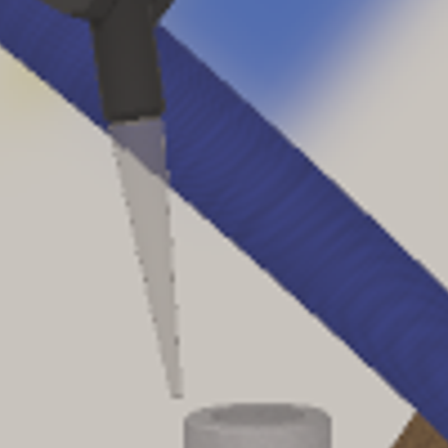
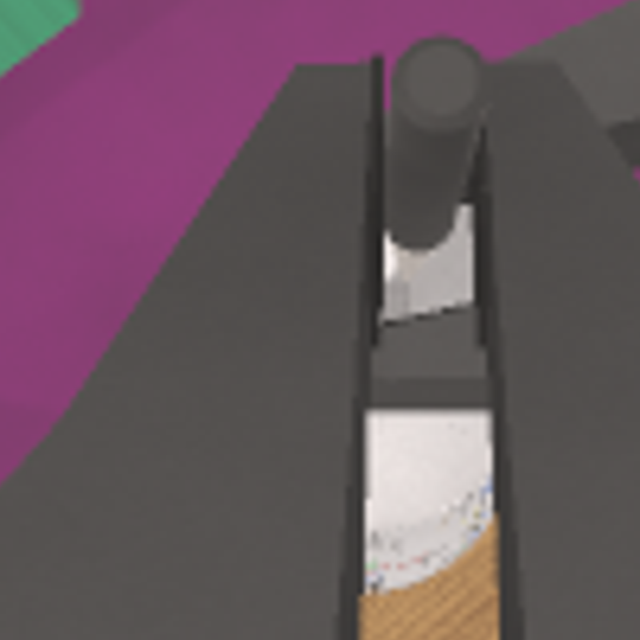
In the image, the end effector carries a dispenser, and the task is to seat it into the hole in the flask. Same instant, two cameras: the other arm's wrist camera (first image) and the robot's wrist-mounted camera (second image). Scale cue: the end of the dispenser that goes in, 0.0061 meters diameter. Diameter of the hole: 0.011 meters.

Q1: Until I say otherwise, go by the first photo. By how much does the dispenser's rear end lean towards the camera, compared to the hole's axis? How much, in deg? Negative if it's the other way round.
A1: -1
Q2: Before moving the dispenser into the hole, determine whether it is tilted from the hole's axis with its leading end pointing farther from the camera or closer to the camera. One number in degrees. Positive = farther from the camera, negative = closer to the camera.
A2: -1
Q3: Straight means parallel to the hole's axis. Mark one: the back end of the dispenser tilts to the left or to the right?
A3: left
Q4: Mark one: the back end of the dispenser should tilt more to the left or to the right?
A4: right
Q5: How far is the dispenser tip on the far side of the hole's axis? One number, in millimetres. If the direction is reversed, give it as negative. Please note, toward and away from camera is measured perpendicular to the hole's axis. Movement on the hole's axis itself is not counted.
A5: -5.2
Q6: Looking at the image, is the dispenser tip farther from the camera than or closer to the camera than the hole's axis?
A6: closer
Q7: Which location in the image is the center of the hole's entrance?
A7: (257, 414)
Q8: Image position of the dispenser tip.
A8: (176, 398)
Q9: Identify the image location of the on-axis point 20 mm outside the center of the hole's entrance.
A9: (254, 240)
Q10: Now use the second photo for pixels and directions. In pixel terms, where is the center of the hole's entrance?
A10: (336, 226)
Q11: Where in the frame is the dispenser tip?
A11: (407, 277)
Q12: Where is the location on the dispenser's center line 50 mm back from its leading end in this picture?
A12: (426, 167)
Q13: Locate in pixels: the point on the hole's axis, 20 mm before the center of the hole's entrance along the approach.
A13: (330, 162)
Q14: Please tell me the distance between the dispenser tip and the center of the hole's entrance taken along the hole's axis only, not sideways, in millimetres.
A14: 3.0 mm
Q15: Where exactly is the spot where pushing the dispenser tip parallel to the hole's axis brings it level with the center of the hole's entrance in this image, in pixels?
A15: (406, 285)
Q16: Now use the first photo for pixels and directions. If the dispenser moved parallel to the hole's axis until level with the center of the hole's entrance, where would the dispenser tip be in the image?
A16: (177, 424)
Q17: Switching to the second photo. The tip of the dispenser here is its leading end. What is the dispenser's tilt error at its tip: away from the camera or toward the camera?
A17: The tip is off by 7° away from the camera.
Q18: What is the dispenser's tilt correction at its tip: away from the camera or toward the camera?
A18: The tip needs 7° toward the camera.
